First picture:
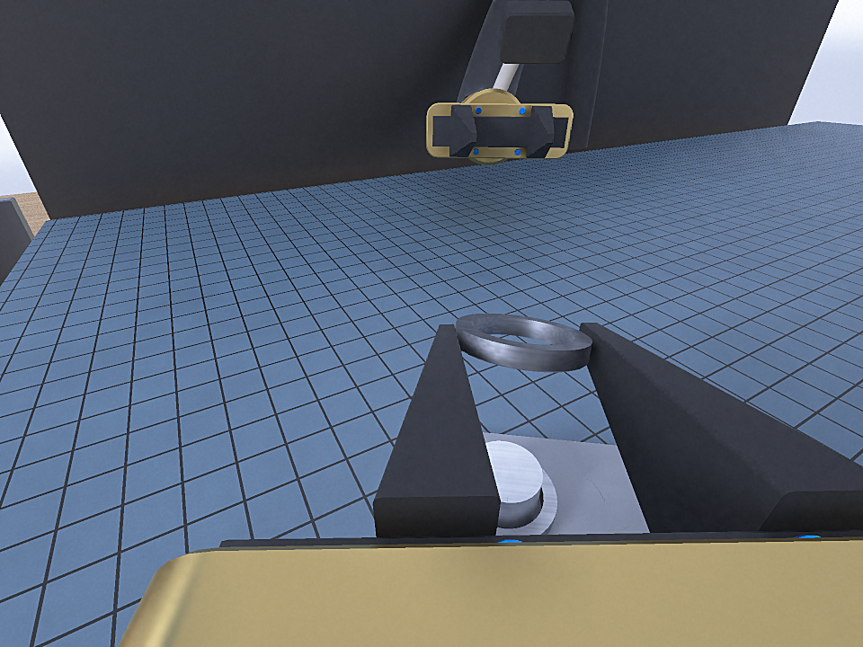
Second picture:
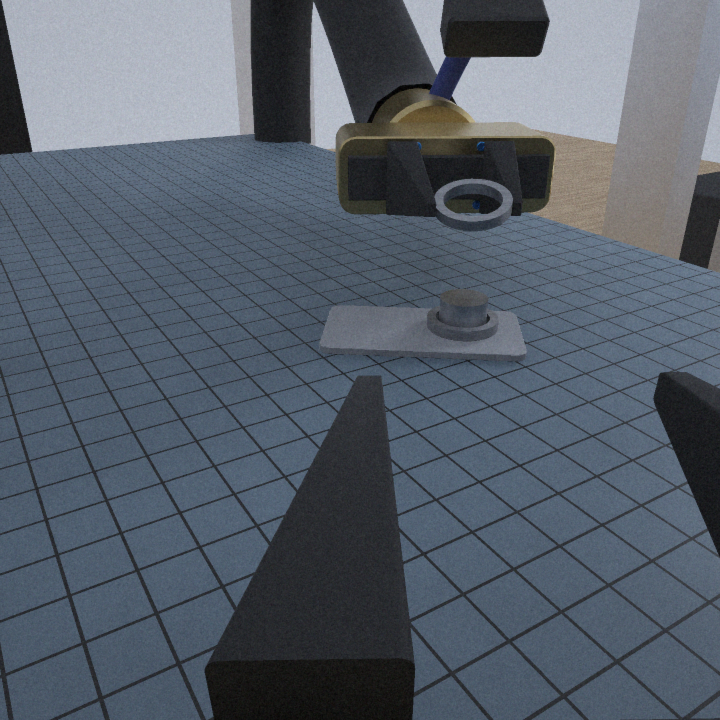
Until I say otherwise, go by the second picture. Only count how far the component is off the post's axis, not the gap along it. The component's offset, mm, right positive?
1 mm

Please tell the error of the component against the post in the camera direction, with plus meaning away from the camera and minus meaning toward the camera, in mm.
-4 mm

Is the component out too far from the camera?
No

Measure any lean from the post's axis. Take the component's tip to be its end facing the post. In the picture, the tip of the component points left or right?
right

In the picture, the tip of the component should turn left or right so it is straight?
left

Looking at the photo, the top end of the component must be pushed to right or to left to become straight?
right

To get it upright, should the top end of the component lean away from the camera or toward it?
away

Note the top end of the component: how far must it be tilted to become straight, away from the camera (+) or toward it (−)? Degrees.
18.8°

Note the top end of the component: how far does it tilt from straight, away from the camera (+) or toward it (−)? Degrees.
-18.8°
